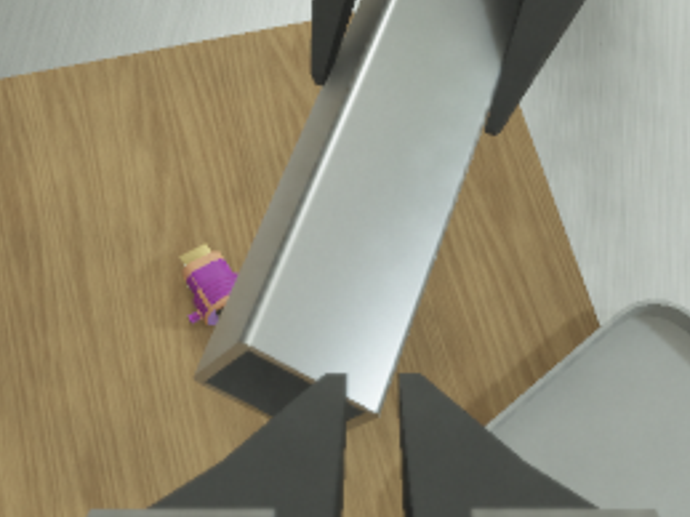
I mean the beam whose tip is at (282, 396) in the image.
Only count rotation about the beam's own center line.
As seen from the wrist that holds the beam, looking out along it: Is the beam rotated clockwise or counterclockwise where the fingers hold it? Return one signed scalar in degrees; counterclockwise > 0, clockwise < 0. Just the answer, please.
+27

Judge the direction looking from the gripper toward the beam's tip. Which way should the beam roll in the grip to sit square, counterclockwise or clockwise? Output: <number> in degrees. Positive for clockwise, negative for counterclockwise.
+27
